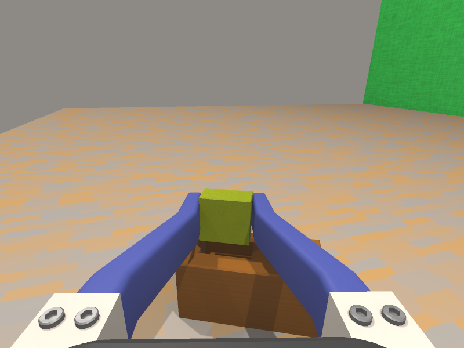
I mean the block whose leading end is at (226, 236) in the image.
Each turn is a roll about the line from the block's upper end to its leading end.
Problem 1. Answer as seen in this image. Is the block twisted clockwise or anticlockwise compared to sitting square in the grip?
clockwise
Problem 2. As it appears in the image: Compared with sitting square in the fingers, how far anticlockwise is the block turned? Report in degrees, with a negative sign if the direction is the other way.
-10
